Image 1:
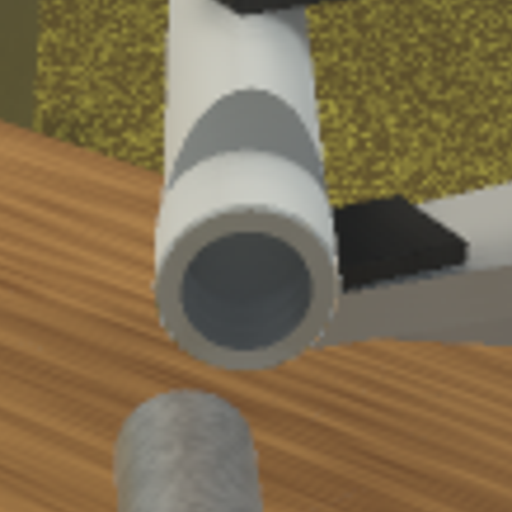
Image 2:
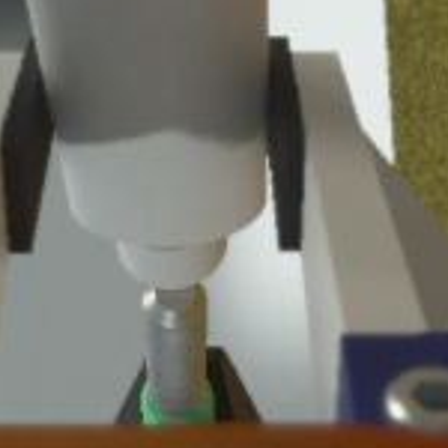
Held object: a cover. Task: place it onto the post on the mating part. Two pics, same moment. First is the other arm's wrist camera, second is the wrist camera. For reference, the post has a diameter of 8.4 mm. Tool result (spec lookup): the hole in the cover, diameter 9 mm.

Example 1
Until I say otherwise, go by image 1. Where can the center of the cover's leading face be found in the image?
[246, 292]

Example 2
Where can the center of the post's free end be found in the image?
[183, 439]

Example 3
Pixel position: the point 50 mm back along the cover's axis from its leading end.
[235, 23]

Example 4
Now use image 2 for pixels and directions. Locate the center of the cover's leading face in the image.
[172, 241]

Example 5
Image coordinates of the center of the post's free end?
[175, 293]

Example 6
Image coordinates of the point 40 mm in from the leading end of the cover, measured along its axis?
[150, 20]

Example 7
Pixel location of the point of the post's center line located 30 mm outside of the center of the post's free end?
[171, 155]

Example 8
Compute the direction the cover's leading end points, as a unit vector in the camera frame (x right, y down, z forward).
[0.03, 0.60, 0.80]

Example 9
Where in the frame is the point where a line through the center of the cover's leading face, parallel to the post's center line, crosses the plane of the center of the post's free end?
[174, 329]

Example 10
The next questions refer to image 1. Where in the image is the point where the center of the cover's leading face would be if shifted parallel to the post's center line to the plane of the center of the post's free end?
[269, 439]

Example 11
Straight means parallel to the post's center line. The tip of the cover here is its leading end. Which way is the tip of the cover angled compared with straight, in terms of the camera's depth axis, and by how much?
Away from the camera, 2°

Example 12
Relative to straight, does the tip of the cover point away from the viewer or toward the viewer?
away

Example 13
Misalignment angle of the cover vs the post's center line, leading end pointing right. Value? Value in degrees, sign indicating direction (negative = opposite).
-3

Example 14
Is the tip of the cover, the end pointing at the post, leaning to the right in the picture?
No
